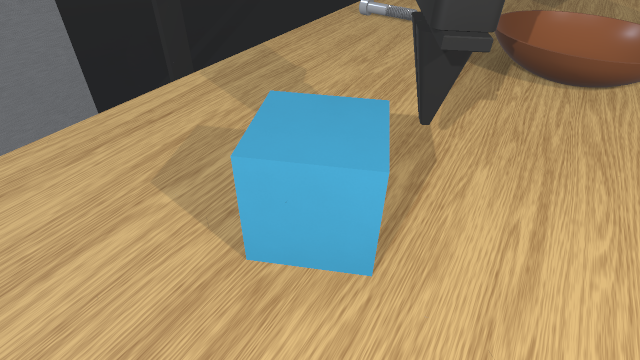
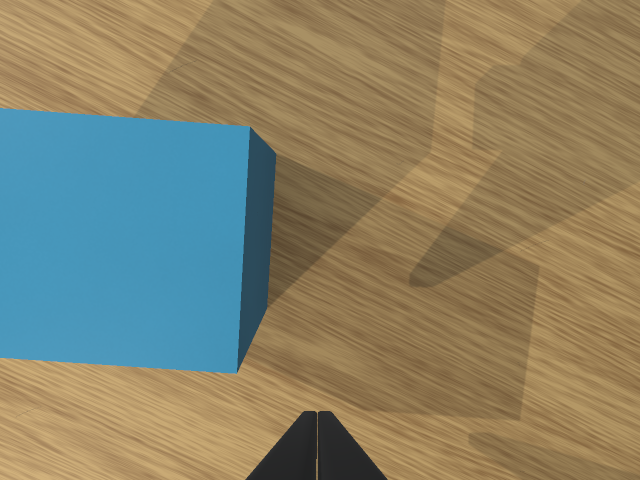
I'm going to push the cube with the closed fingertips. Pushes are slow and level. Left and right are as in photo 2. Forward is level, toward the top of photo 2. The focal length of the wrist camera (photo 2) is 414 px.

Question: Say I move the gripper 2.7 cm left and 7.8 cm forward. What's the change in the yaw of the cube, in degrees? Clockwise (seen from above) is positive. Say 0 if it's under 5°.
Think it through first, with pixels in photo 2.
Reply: The push goes from (317, 417) to (231, 178).
In photo 2, it goes mostly up.
The center of mass is at (164, 234). Projected to the push's height, it's at (153, 236).
The push's line passes right of the center of mass.
Pushing up, right of the center of mass, turns it counterclockwise.
Answer: -14

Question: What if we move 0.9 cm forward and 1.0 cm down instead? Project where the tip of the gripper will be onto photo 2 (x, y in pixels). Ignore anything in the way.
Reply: (317, 377)
